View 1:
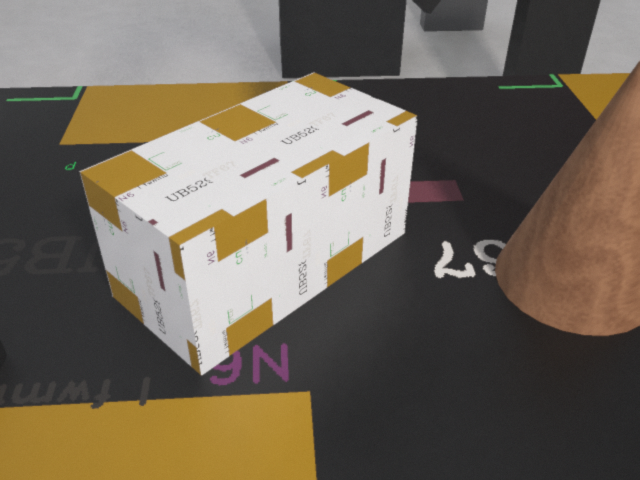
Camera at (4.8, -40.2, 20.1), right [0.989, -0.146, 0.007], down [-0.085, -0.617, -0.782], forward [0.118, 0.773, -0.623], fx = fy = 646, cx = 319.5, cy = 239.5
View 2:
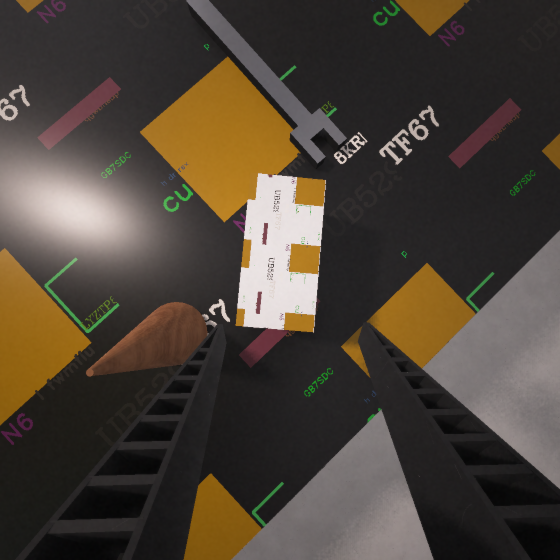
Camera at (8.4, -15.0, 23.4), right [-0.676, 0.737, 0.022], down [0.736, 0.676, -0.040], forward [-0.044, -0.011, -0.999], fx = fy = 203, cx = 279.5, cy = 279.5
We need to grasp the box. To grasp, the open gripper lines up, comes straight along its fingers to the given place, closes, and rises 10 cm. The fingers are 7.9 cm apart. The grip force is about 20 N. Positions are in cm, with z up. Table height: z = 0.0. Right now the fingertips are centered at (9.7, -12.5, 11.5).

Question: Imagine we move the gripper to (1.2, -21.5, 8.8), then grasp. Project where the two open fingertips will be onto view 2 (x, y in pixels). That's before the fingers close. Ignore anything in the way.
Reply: (223, 156) and (330, 157)

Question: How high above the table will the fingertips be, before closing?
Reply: 8.8 cm

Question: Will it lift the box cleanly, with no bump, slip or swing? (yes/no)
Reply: no

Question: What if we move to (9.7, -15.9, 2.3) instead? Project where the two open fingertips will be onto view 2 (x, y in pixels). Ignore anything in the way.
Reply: (223, 291) and (299, 290)

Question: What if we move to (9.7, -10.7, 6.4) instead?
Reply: (255, 335) and (350, 334)
